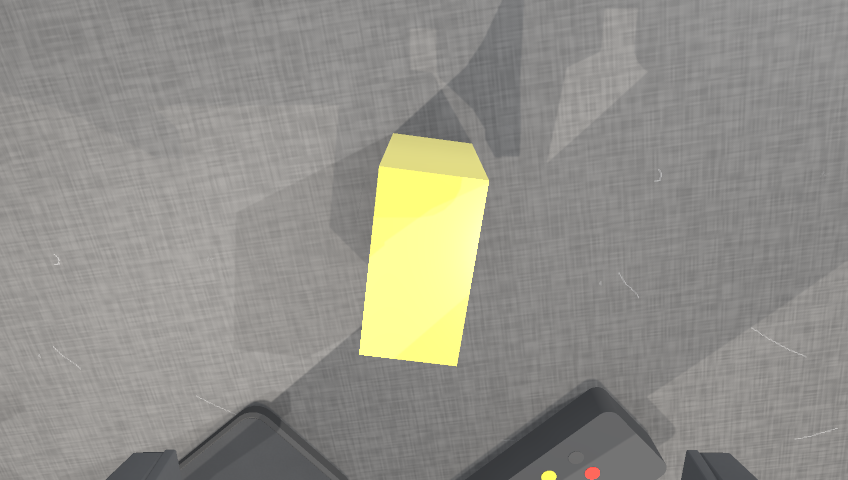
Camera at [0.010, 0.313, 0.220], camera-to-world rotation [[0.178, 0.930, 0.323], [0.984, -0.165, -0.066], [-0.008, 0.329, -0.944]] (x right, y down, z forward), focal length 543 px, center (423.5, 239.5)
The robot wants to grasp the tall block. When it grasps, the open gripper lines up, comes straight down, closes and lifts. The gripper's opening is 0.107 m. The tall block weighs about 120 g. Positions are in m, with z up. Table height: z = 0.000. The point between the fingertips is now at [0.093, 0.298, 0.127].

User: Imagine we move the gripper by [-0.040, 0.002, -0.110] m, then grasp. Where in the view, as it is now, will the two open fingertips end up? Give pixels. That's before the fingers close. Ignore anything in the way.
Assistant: [275, 174] and [557, 173]

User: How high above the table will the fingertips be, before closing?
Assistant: 0.017 m

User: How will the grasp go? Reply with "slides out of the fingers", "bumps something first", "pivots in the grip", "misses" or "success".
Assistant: success
